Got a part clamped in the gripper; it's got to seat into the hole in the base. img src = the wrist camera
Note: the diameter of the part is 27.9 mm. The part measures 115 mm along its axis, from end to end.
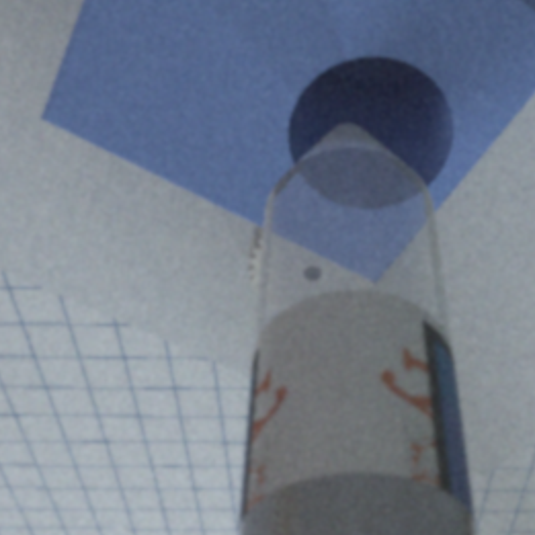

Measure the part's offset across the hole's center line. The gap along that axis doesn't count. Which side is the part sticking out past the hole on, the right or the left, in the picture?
left
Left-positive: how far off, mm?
4.3 mm
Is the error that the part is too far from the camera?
No
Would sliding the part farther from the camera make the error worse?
No
